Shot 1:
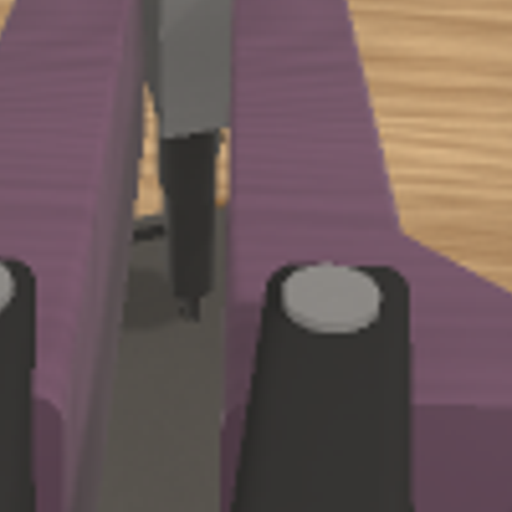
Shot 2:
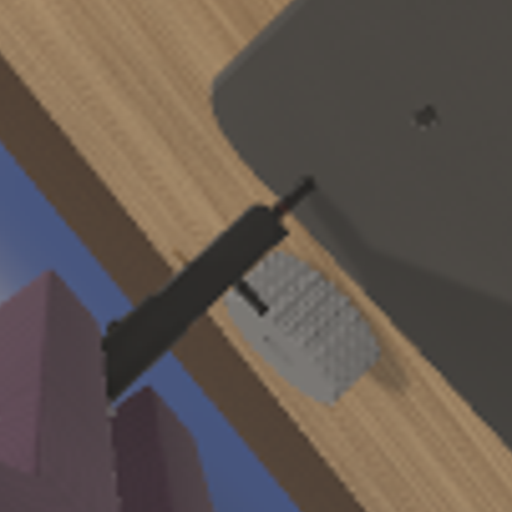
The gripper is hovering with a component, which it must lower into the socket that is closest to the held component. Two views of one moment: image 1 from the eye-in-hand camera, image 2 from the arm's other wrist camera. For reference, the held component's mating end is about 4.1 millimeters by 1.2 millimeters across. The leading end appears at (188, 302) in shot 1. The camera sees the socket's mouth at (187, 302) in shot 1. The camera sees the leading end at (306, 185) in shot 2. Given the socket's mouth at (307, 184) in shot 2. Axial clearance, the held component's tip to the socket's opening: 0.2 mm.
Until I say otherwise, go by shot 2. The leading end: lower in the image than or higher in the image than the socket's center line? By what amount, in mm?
0 mm

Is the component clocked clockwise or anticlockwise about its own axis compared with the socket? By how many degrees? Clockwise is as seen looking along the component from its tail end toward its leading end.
Hard to tell from this view: probably between 17 deg clockwise and 13 deg anticlockwise. I'd look again from closer, or from another side.

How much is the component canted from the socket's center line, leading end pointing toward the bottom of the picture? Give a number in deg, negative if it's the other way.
0
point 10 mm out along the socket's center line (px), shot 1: (187, 235)
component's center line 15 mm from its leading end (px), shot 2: (194, 288)
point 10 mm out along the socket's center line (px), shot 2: (233, 253)
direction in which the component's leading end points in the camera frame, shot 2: [0.73, -0.66, 0.16]
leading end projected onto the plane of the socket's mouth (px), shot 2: (308, 184)
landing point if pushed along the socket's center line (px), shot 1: (188, 303)

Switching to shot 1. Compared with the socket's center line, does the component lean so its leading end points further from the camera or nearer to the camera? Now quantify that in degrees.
0 deg
